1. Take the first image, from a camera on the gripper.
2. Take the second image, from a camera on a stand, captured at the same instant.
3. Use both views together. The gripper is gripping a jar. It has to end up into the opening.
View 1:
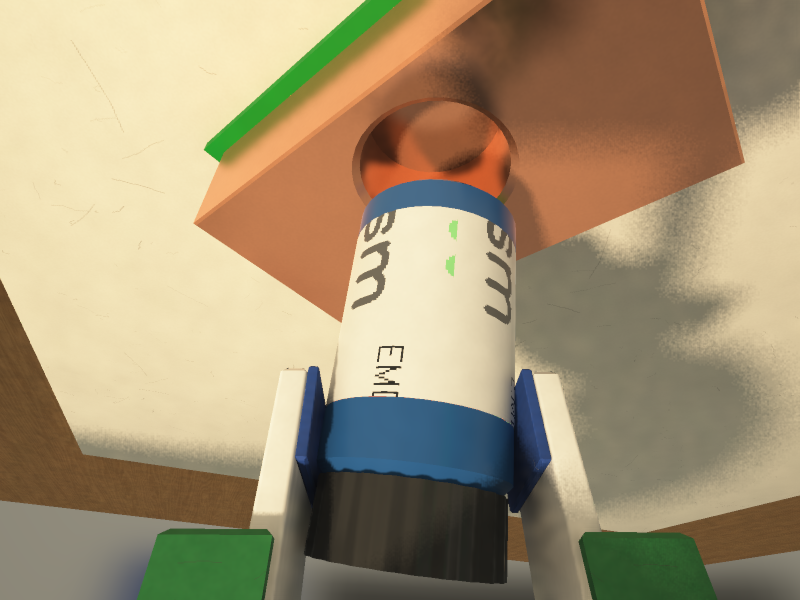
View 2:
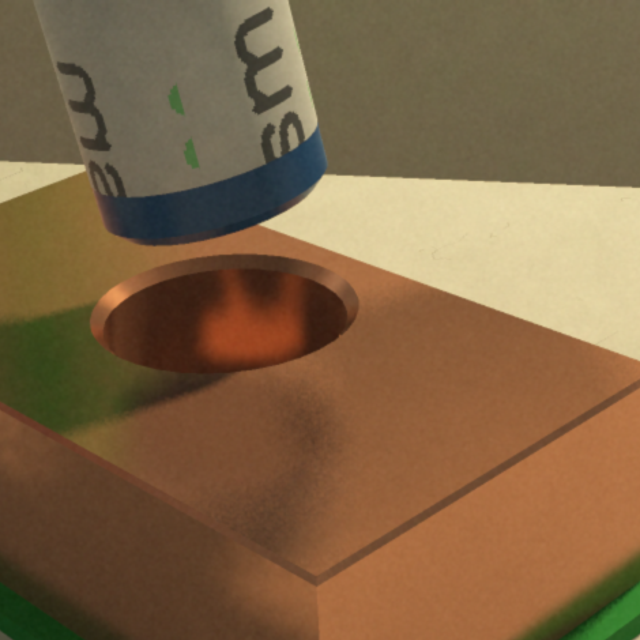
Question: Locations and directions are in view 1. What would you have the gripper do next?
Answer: Swing the jar's back end 5 degrees to the right and 10 degrees toward the viewer, pivoting on its leading end. Then guide it straight in.

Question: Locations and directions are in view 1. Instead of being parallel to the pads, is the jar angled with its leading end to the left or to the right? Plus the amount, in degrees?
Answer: 7 degrees right
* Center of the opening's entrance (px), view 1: [434, 175]
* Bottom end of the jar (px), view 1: [438, 224]
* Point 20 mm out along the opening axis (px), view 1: [435, 232]
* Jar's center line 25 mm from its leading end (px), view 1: [428, 324]
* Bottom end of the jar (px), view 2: [217, 203]
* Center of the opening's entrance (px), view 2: [223, 309]
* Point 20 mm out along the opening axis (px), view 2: [214, 188]
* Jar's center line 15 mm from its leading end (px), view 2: [191, 107]
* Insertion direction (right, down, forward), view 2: [0.08, 0.87, 0.49]
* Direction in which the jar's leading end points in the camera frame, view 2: [0.26, 0.87, 0.41]
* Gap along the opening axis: 18 mm
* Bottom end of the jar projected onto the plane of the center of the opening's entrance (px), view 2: [226, 311]
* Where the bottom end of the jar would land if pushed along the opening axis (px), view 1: [437, 174]

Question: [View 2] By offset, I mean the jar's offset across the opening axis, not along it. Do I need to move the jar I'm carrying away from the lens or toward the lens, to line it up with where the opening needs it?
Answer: I need to move it away from the lens.
